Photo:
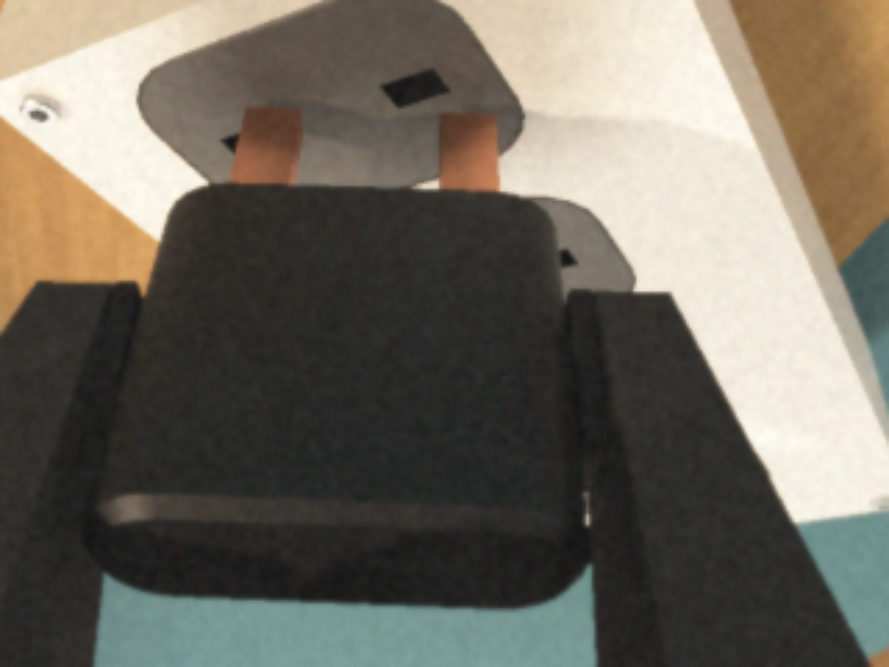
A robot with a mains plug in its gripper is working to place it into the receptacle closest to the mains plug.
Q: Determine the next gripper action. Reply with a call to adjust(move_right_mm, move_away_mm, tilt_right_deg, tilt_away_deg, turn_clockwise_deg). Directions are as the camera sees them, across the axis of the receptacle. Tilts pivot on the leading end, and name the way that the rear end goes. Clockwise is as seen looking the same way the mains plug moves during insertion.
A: adjust(-4.6, 2.2, 2, 10, -28)

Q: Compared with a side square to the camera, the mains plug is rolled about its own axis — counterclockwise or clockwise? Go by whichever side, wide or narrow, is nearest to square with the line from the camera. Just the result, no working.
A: Counterclockwise

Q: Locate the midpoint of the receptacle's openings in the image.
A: [331, 116]

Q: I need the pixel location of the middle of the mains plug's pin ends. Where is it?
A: [371, 120]

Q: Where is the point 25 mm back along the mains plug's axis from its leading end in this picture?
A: [357, 288]

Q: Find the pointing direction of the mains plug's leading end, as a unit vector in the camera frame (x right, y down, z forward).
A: [0.04, -0.64, 0.77]

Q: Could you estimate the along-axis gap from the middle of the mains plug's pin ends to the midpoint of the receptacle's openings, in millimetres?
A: 2.1

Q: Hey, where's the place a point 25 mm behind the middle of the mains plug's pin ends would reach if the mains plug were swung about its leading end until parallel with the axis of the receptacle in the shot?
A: [362, 314]

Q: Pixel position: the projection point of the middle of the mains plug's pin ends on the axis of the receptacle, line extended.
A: [330, 130]

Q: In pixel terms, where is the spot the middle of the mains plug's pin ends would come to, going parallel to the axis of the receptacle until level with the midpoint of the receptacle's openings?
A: [371, 106]

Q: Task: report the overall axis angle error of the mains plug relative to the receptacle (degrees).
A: 10.4
